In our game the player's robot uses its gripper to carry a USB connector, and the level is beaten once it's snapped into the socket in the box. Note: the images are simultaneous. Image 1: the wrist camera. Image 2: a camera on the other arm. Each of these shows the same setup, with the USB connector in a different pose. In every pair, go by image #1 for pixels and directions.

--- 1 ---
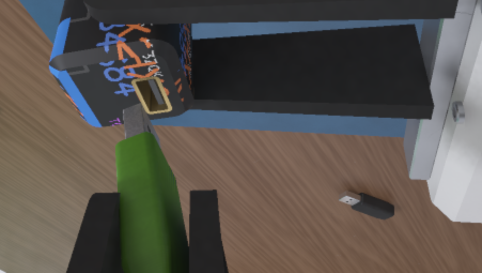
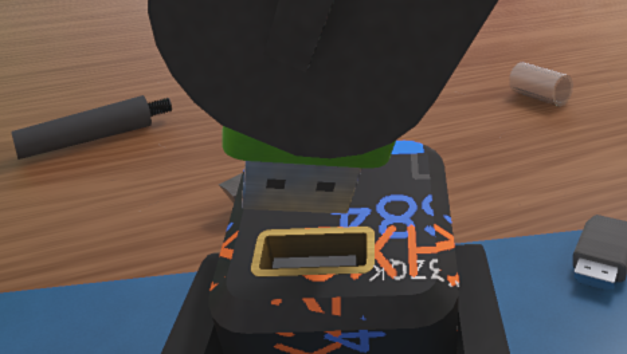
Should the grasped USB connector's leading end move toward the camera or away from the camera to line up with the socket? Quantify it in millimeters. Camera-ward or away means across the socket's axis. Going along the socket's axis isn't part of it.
toward, 2.5 mm
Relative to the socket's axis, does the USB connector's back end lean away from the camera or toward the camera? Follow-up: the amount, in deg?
toward, 17°
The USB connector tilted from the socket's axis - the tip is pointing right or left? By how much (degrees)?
left, 7°
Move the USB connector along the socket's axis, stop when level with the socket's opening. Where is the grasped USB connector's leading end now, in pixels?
(142, 101)

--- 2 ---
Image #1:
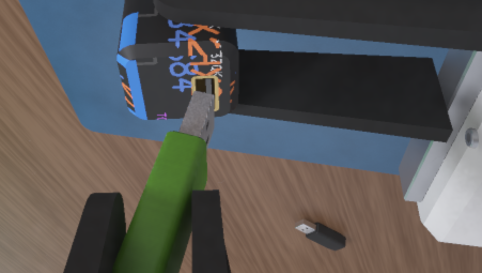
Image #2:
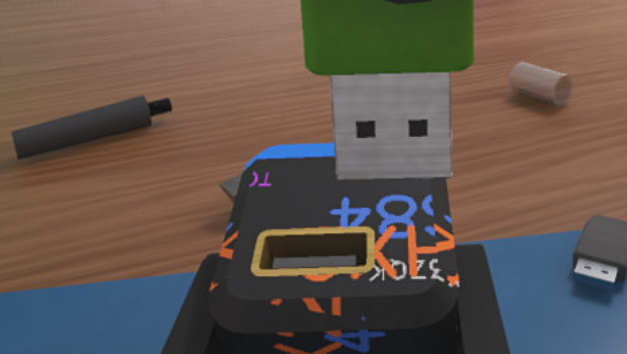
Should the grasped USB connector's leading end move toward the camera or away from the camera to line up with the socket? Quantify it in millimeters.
away, 9.8 mm
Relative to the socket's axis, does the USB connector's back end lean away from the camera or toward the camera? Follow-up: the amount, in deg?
0°
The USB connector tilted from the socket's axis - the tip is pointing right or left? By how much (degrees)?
right, 18°
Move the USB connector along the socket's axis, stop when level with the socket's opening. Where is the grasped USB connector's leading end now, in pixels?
(203, 68)

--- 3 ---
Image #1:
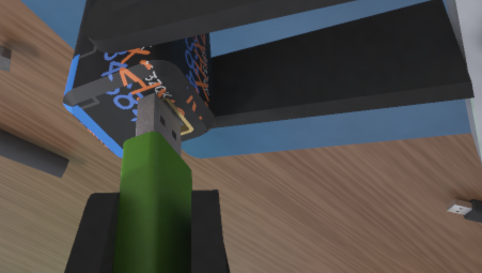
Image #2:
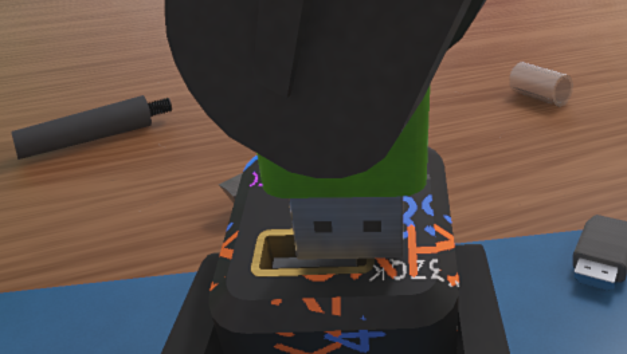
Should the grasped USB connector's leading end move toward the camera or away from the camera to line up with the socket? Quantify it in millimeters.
away, 3.7 mm
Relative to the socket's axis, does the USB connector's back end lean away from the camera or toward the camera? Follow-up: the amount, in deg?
toward, 3°
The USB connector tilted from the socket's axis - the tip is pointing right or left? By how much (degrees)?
left, 1°
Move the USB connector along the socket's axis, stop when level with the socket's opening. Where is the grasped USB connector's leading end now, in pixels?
(159, 107)

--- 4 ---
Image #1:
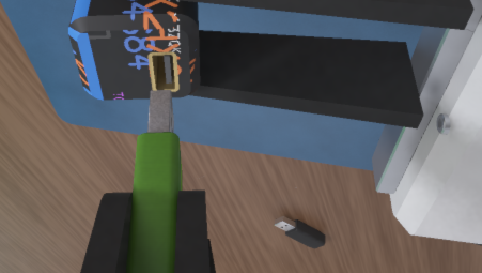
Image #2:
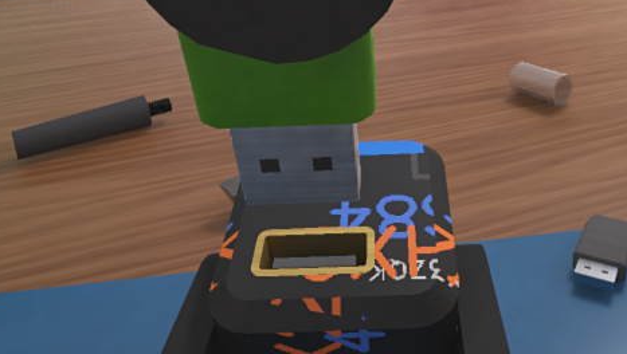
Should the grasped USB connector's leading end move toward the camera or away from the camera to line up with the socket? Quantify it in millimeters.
0.0 mm
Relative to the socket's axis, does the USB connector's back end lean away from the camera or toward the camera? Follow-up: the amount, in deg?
0°
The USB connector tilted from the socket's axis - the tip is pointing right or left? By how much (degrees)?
0°
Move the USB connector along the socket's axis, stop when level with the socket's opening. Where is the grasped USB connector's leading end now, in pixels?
(164, 72)

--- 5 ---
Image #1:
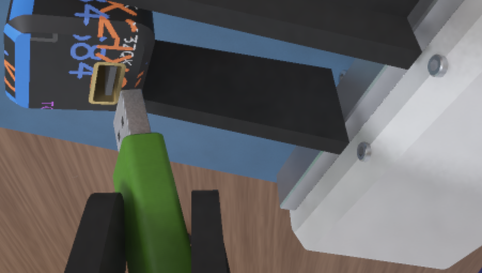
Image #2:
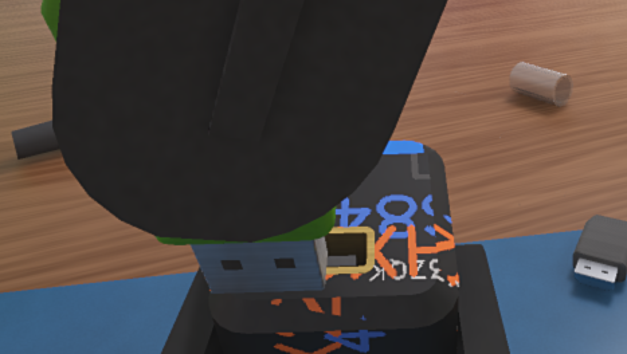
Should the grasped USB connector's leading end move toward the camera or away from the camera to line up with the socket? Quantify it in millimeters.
toward, 4.6 mm
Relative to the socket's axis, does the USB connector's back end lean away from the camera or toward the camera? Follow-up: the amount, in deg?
away, 1°
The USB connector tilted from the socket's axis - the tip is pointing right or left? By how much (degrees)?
left, 8°
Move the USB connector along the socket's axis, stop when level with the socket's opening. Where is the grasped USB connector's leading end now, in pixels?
(126, 96)

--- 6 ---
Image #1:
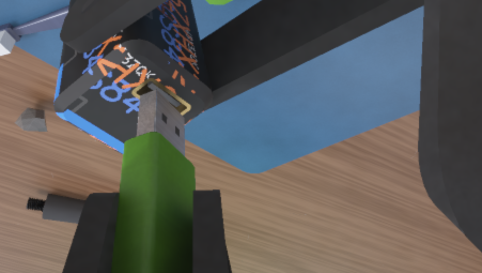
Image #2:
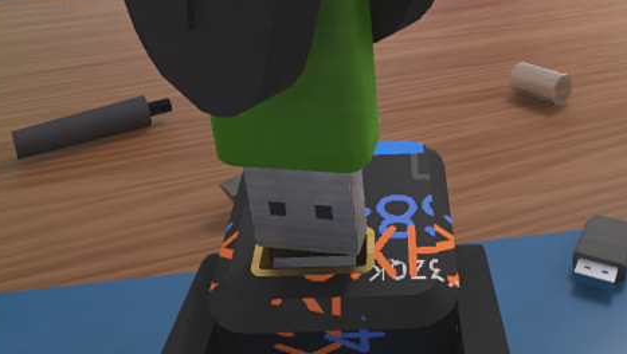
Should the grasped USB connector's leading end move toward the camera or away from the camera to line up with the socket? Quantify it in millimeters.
away, 0.1 mm
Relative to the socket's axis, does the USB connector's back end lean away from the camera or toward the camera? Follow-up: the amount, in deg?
away, 7°
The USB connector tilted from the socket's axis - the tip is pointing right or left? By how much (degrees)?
right, 7°
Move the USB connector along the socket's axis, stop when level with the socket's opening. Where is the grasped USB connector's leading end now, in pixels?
(162, 99)
